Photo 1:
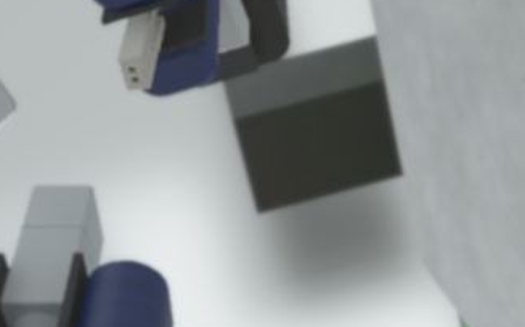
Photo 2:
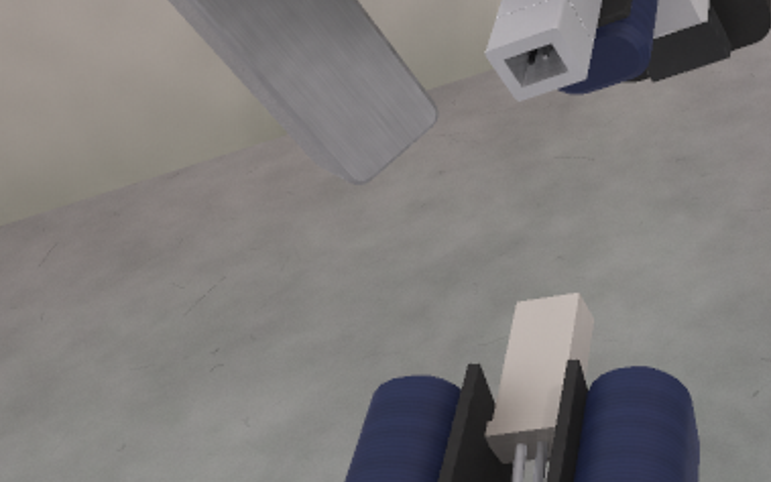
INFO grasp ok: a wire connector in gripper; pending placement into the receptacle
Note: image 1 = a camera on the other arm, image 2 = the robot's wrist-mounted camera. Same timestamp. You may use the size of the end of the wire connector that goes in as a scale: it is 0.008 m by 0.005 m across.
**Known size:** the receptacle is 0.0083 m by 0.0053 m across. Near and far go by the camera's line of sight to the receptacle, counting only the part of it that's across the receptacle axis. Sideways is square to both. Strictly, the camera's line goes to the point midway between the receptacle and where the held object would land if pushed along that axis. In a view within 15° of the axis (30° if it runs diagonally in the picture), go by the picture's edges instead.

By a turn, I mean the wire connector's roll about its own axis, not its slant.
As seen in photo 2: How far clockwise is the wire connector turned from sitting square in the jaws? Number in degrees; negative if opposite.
-10
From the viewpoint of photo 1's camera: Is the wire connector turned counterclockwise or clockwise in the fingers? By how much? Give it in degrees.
Clockwise, 10°
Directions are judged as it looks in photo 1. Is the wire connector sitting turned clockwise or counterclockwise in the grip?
Clockwise
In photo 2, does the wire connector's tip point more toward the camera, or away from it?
Away
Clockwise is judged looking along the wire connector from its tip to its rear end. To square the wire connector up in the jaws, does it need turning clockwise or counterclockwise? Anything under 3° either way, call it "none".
Counterclockwise
